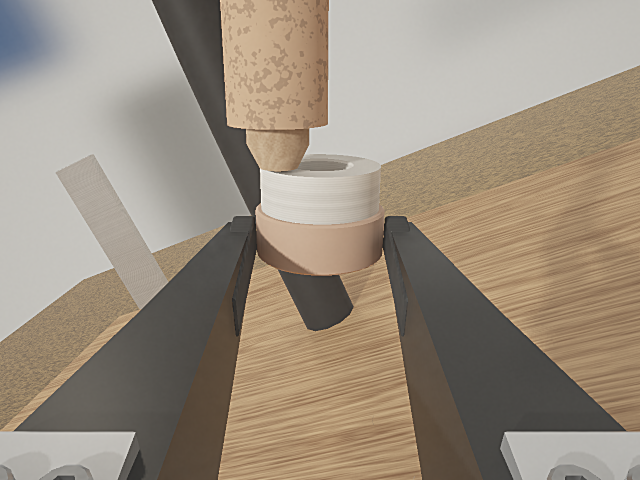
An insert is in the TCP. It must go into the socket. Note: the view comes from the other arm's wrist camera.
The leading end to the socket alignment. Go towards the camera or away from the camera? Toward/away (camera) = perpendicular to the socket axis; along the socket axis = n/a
away

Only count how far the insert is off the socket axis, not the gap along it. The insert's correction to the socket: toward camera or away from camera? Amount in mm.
Away from camera, 8.7 mm.

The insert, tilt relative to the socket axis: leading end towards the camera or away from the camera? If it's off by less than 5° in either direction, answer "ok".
ok

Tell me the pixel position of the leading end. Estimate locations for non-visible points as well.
(278, 167)

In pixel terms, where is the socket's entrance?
(320, 164)

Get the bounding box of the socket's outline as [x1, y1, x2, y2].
[289, 158, 351, 170]

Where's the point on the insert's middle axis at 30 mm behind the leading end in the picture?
(275, 32)

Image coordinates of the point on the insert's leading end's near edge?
(278, 171)

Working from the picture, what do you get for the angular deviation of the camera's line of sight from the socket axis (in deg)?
79.1°

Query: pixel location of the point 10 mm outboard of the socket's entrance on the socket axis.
(321, 124)

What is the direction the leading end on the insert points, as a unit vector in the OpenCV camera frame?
[0.00, 0.95, 0.32]

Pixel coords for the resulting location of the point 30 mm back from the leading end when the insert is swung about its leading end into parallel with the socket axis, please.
(276, 32)

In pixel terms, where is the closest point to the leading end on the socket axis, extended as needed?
(320, 161)

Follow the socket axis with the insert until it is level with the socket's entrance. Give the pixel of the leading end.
(279, 171)

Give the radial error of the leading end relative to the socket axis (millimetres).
13.5 mm
